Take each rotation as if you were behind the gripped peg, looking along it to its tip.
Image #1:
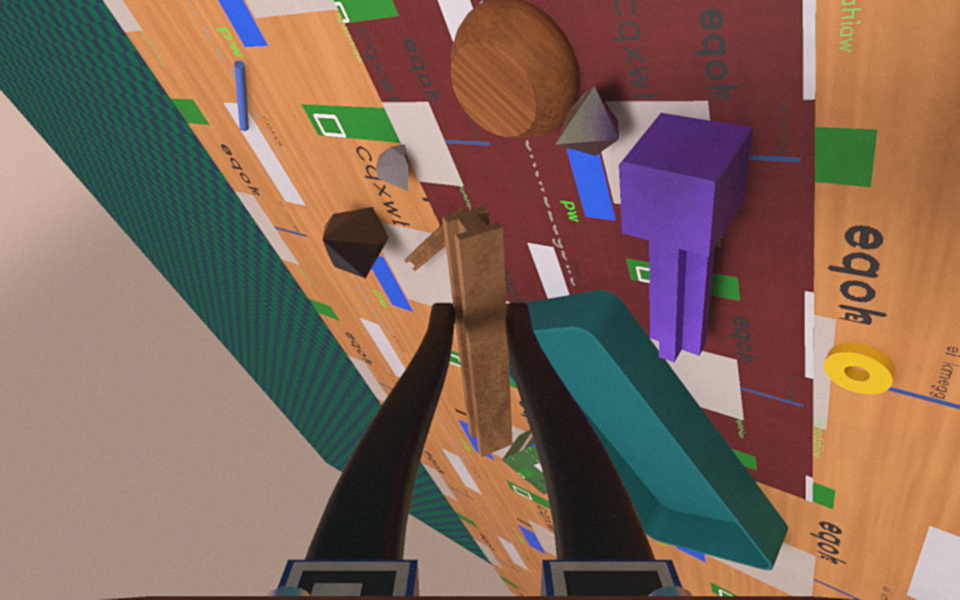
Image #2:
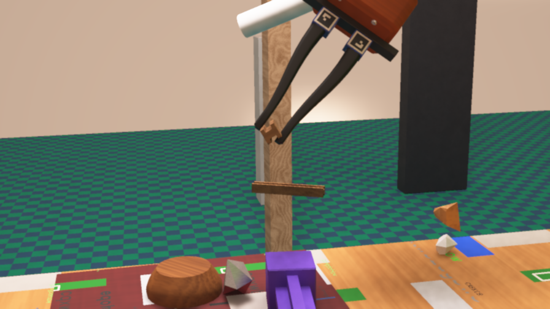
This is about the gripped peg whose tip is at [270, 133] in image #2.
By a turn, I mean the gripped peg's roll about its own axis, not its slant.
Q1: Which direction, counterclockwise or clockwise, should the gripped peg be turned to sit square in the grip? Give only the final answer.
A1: clockwise
